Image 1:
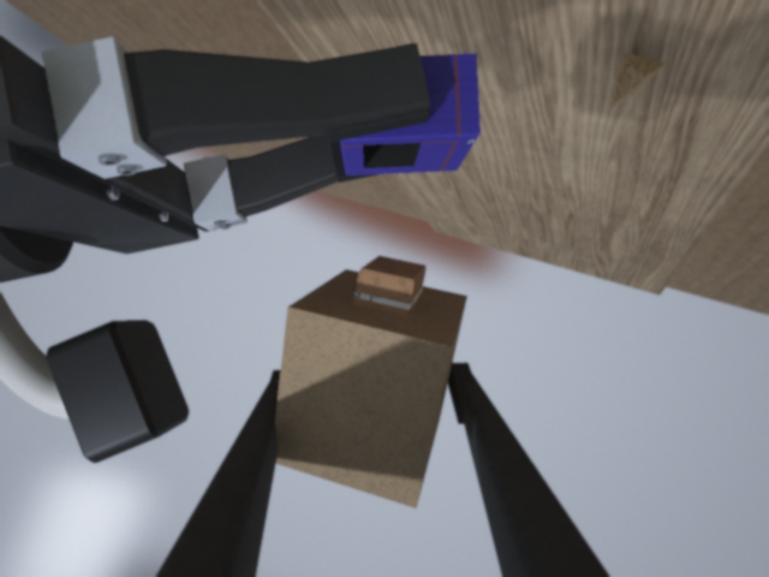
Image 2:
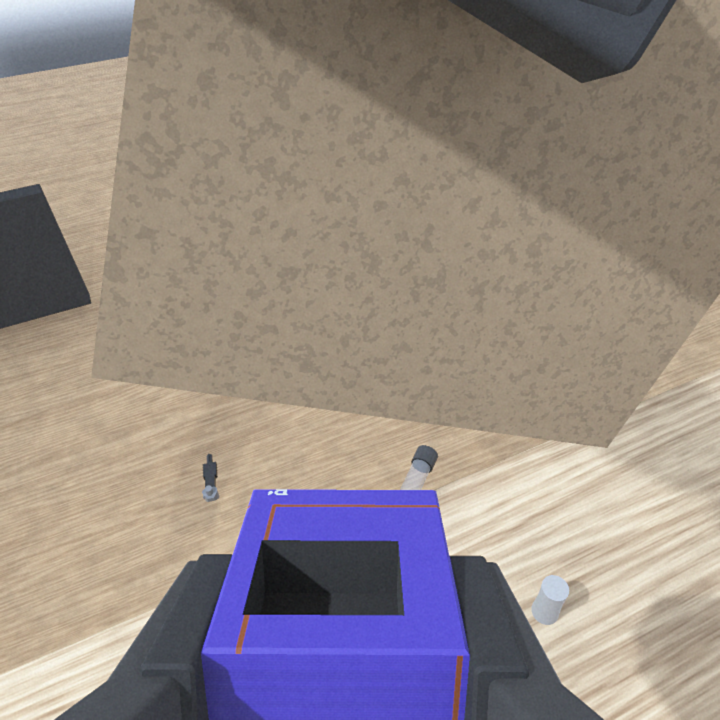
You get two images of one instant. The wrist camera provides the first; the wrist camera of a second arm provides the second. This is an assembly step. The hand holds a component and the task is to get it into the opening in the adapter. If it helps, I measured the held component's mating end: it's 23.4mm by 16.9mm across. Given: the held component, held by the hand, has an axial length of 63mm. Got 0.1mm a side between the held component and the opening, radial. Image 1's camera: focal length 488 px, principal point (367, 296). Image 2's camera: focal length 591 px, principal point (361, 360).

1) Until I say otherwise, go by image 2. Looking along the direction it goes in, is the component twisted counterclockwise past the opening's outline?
Yes.

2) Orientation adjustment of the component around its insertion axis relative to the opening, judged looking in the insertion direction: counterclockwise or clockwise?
clockwise

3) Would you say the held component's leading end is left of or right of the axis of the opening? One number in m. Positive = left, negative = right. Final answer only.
0.0000

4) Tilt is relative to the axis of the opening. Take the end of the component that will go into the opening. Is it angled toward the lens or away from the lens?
Away from the lens

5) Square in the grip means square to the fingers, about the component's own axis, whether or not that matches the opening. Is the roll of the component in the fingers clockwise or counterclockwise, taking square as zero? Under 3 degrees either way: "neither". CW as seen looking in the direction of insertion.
Counterclockwise

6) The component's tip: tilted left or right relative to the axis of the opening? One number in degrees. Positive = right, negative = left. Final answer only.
-18

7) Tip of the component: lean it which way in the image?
Right

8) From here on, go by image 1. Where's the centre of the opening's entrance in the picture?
(390, 156)

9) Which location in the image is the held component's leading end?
(395, 266)

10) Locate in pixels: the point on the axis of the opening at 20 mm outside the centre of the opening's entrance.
(393, 219)

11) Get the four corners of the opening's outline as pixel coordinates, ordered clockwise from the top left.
(362, 145), (421, 142), (414, 166), (363, 168)

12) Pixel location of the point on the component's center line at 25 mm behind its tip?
(382, 339)

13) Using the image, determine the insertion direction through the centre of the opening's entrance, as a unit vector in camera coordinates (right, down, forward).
[-0.04, -1.00, 0.03]

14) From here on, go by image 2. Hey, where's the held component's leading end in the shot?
(322, 369)

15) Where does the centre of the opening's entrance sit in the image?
(326, 574)

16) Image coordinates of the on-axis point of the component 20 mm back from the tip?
(369, 239)

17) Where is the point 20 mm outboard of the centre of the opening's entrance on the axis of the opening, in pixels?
(324, 464)

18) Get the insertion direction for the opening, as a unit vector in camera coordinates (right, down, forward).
[0.00, 0.94, 0.35]

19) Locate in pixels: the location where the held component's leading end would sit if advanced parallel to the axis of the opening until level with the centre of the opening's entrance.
(327, 574)

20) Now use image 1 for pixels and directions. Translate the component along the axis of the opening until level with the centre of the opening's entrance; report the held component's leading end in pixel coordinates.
(390, 156)
